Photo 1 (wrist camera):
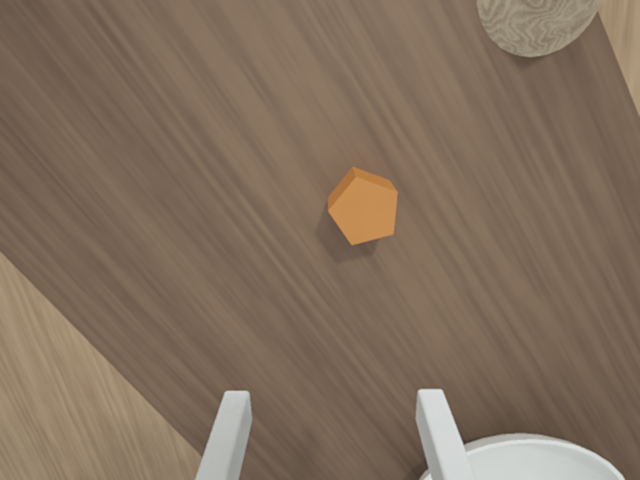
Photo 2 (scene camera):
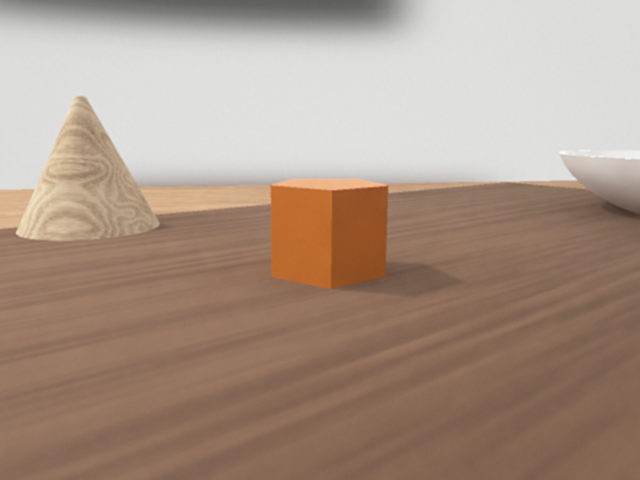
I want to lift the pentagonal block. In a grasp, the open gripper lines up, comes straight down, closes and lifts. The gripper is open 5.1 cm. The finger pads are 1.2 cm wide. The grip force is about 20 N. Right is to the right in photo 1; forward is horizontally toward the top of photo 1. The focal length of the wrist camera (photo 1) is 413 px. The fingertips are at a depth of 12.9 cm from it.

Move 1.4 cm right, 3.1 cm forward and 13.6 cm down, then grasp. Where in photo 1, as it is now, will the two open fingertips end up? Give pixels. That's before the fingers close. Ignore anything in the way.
(311, 199) and (396, 197)

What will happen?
It's held firmly, and lifts cleanly.
